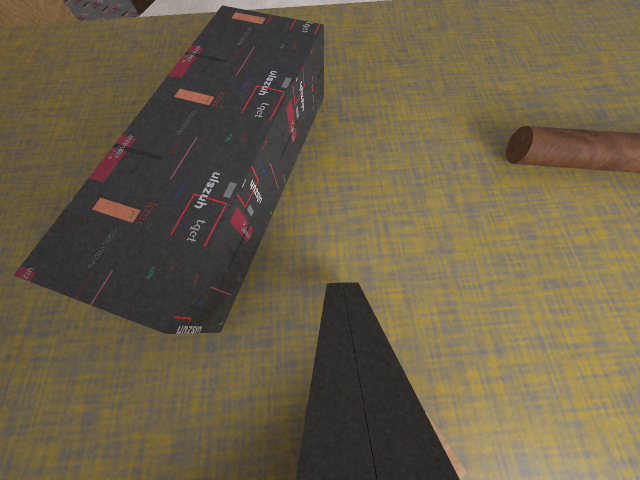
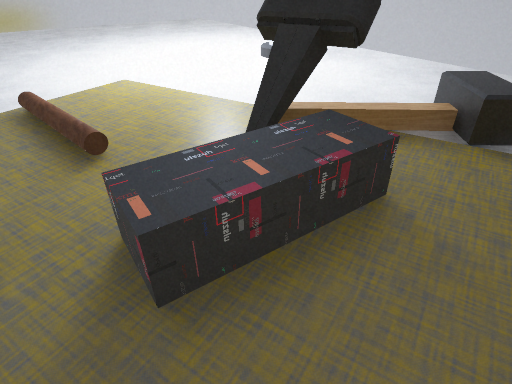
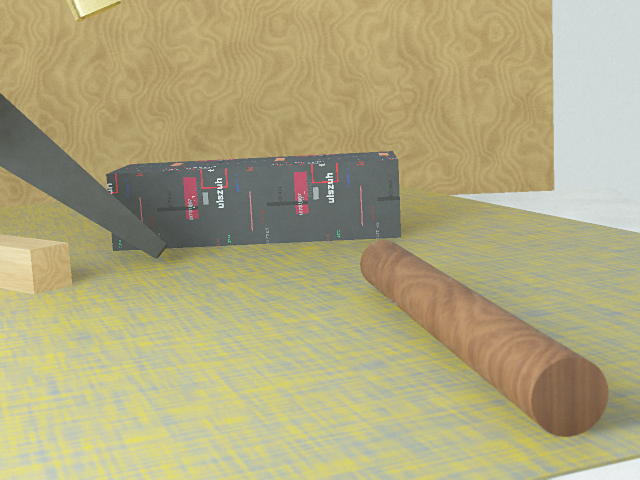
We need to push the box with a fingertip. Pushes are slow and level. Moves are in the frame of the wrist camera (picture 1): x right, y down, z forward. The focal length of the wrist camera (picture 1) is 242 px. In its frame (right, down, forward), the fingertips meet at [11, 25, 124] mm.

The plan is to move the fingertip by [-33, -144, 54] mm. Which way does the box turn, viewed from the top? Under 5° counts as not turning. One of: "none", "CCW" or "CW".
CCW
